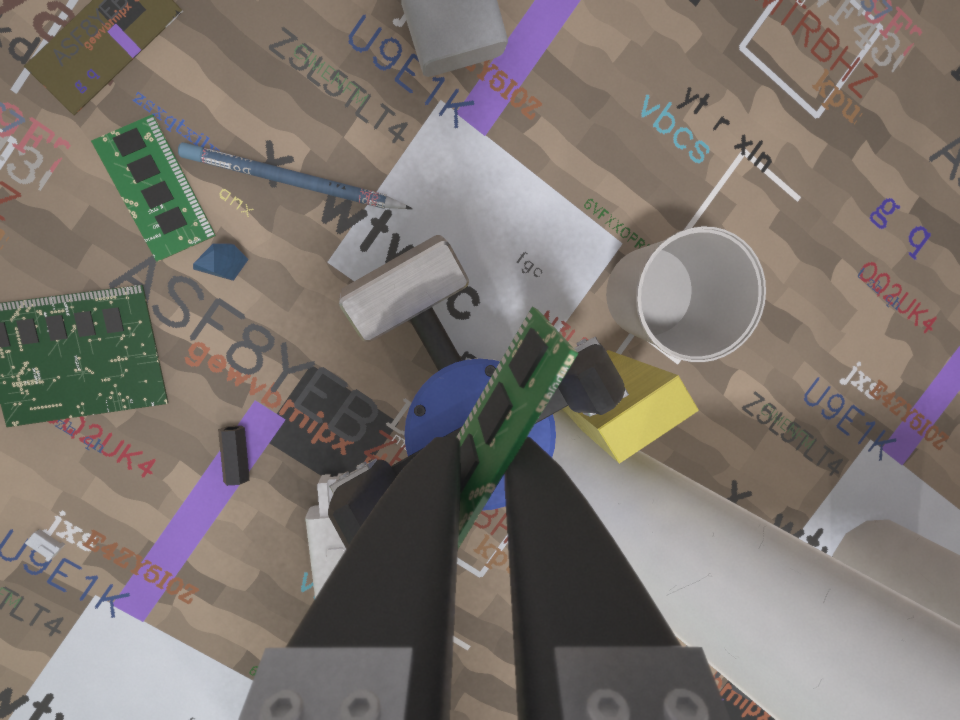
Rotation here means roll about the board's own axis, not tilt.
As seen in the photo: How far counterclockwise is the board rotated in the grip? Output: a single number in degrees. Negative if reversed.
-29

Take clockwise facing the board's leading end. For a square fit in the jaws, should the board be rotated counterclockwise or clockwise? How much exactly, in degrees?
29° clockwise

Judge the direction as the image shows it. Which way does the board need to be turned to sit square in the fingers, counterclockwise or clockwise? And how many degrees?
29° counterclockwise

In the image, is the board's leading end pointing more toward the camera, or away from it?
away
